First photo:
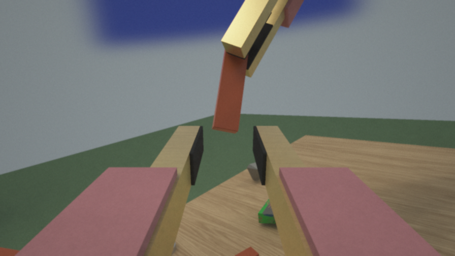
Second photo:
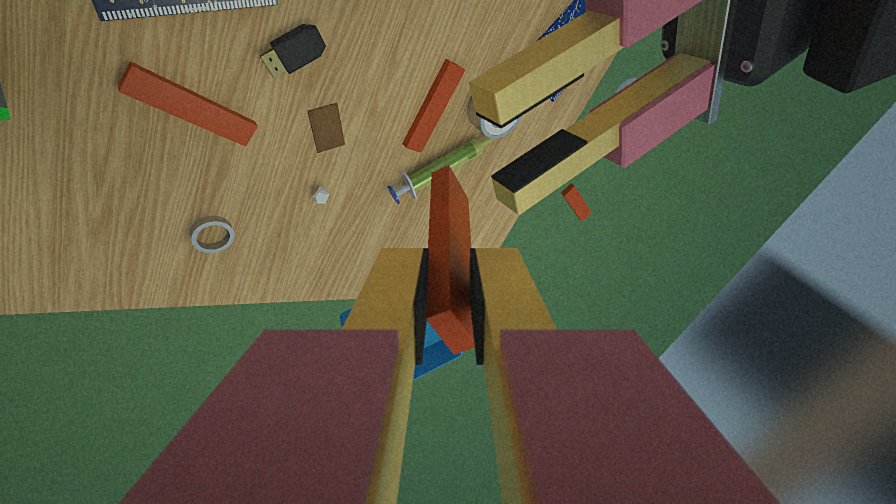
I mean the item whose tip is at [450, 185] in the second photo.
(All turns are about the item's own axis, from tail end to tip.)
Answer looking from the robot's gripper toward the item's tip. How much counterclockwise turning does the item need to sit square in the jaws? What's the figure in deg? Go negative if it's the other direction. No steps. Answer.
-27
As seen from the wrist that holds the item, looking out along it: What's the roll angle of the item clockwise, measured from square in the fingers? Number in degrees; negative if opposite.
-27
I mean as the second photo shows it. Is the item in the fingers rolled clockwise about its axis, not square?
no
